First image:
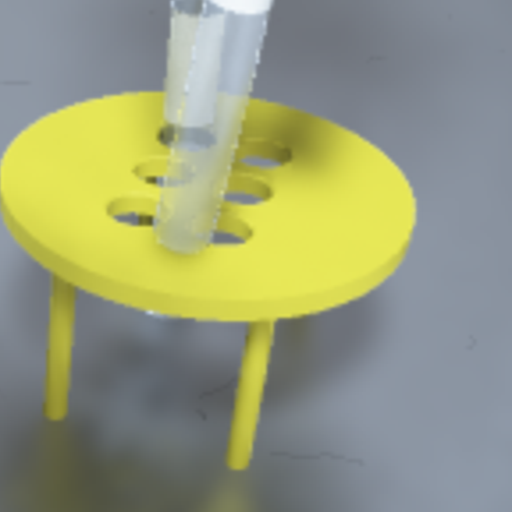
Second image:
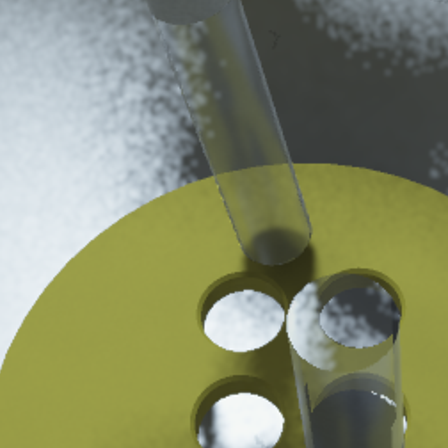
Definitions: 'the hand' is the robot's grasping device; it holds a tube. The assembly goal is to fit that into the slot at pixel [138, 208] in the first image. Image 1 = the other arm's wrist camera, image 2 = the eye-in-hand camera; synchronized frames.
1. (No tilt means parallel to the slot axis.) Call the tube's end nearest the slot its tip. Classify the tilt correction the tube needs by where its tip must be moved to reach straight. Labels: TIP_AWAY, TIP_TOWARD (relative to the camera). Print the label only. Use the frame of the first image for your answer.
TIP_TOWARD

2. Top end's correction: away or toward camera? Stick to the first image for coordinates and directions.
away

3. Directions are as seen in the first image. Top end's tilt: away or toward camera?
toward

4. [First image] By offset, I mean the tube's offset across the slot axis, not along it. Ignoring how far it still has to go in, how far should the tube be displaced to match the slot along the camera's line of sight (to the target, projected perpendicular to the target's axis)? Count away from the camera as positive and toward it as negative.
+13.5 mm

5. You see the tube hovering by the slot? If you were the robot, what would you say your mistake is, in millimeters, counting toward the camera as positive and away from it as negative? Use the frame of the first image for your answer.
+13.5 mm

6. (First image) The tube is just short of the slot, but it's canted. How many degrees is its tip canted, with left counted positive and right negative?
+6°

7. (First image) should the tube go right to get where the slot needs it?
no

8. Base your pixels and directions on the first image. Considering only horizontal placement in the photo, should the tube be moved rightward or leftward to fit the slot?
It should be moved leftward.
